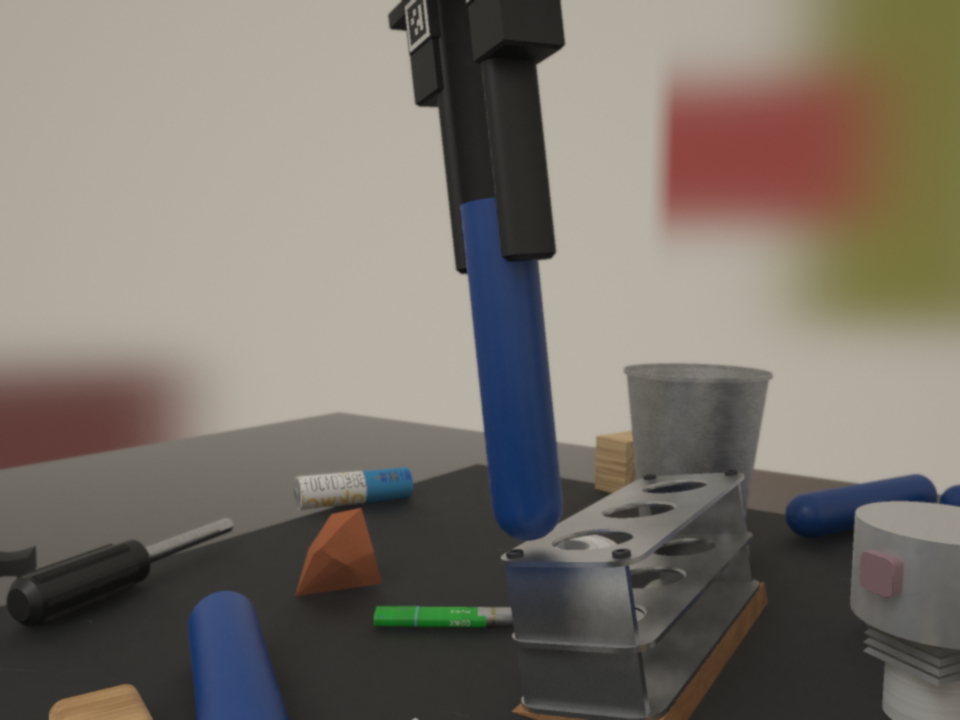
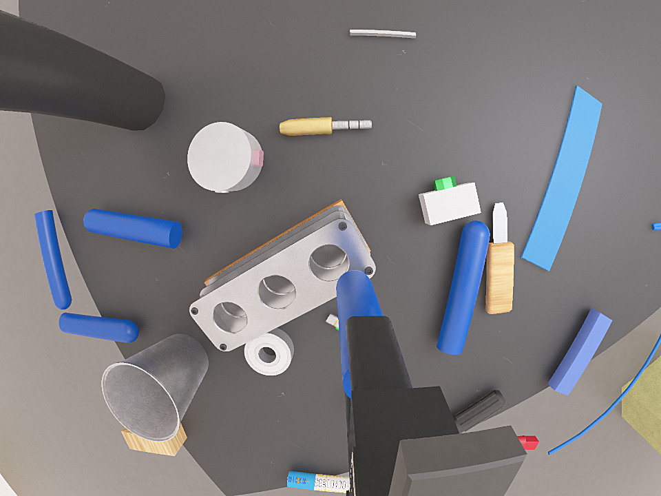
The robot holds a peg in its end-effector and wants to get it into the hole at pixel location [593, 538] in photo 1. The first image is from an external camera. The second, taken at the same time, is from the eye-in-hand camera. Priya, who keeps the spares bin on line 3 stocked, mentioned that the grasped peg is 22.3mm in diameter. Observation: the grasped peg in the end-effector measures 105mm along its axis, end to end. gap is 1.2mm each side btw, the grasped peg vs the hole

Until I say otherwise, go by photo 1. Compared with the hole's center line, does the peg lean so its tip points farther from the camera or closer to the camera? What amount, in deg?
Farther, 2°
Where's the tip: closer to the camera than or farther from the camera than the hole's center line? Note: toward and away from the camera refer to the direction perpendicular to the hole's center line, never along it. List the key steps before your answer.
Photo 1: tip at (530,538), hole at (593,538)
Photo 2: tip at (352,281), hole at (329,263)
Let g be the gap along the axis, d the offset away from photo 1's camera, and s the offset to the right in photo 1
s ≈ -19.2 mm
In photo 1 it looks 2.2 mm out along the axis: 0.97 g + 0.22 d + 0.01 s = 2.2
In photo 2 it looks 12.4 mm out along the axis: 0.35 g + 0.76 d - 0.54 s = 12.4
Solving: g = 2.1 mm, d = 1.7 mm
So: Farther
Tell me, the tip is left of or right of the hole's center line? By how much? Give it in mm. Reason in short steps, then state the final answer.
Tip at (530,538), hole at (593,538)
Gap along the axis ≈ 2.1 mm
Pushed straight in, it lands at (531,545)
Its miss has a component of 61.7 px left
Scale that way ≈ 3.21 px/mm
Offset = 61.7 / 3.21 = 19.2 mm
So: Left, 19.2 mm
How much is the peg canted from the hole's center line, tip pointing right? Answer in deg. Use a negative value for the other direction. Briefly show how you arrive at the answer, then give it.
Tip at (530,538)
50 mm back along its center line: (514,380)
If it were straight, that would be at (508,381)
The difference has a component of 6.5 px right
At about 3.2 px/mm, that's 6.5 / 3.2 = 2.0 mm
Its tail end leans asin(2.0 / 50) = 2° that way, so its tip points left
So: -2
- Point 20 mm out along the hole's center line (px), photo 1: (584,475)
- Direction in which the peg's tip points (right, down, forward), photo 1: [0.10, 0.99, 0.05]
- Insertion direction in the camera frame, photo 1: [0.14, 0.99, 0.00]
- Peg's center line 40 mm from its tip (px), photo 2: (358,307)
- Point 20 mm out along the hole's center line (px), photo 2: (329,276)
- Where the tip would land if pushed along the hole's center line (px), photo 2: (352,280)
